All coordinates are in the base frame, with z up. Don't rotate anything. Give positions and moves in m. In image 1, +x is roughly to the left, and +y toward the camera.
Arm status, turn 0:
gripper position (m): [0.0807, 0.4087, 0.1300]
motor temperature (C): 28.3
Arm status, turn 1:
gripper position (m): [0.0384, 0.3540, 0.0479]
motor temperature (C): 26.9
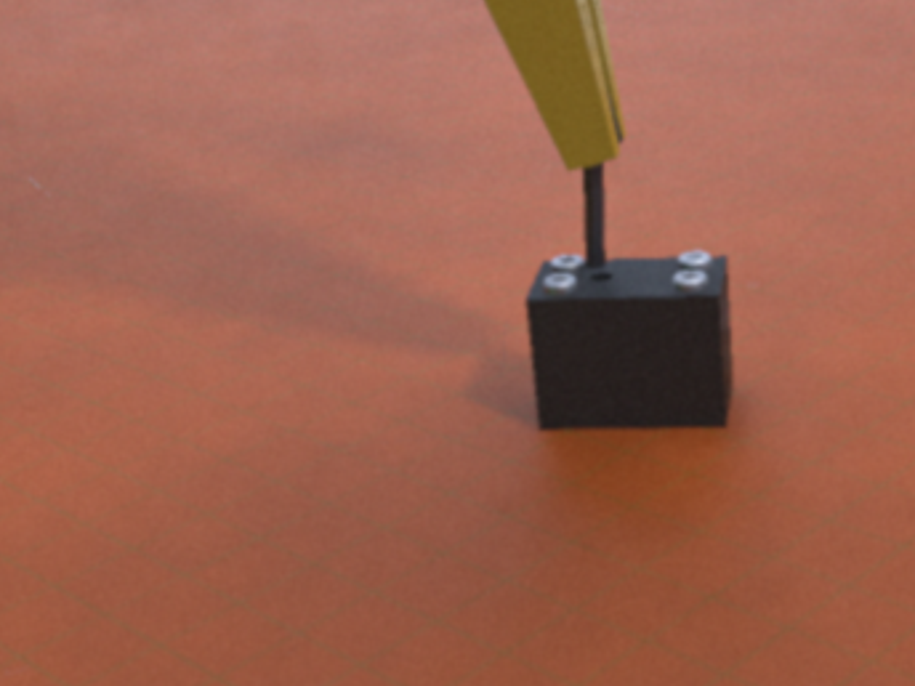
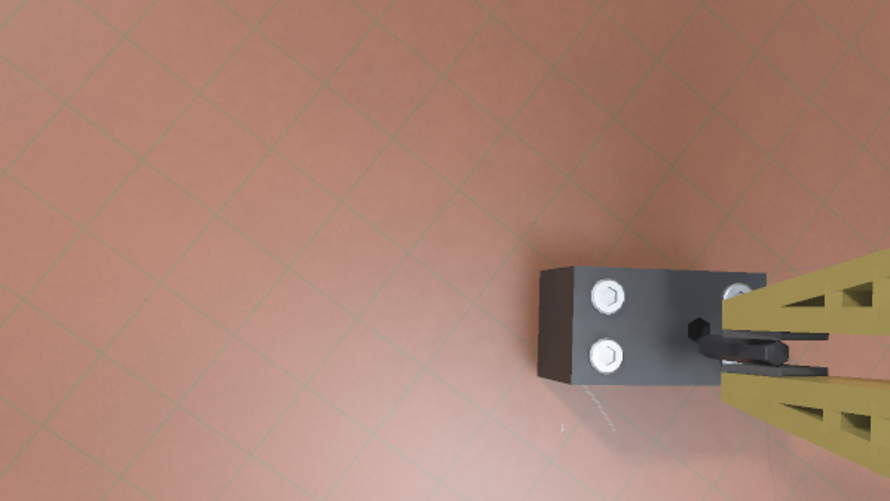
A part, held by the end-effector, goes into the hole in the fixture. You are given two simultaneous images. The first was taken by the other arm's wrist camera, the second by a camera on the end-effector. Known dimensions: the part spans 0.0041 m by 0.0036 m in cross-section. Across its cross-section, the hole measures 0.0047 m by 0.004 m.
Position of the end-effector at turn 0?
[0.0807, 0.4087, 0.1300]
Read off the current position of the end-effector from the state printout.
[0.0384, 0.3540, 0.0479]
